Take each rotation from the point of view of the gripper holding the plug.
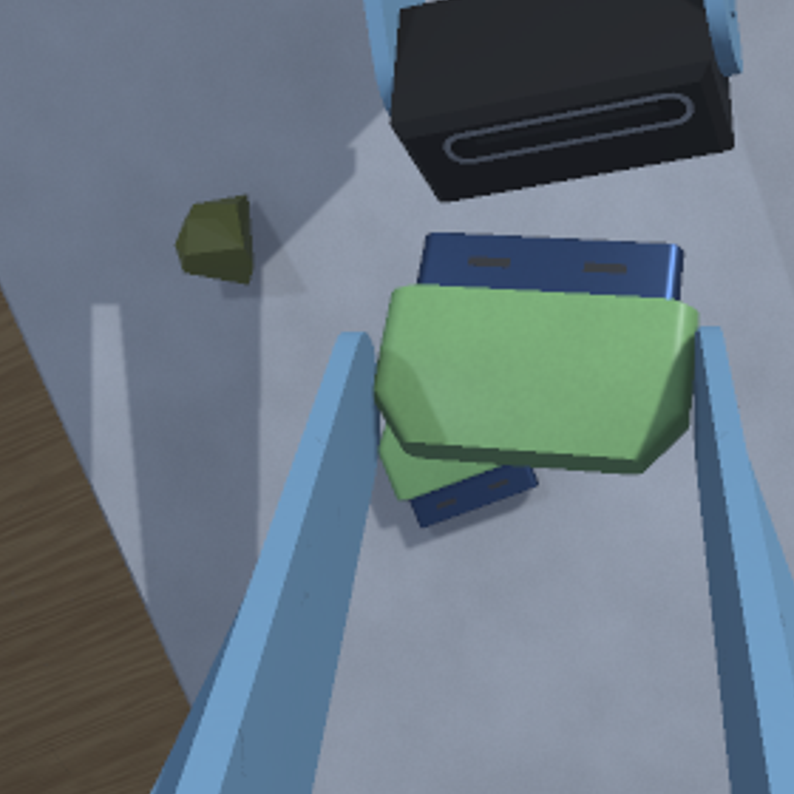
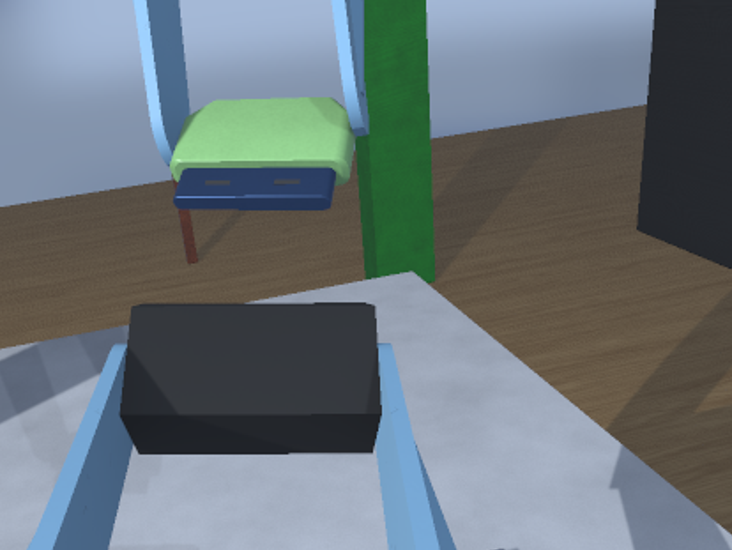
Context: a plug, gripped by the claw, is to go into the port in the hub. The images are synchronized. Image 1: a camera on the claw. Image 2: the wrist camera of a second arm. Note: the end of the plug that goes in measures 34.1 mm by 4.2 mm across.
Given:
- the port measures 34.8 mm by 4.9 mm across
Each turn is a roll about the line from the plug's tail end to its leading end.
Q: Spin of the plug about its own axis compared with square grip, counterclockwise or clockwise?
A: Counterclockwise
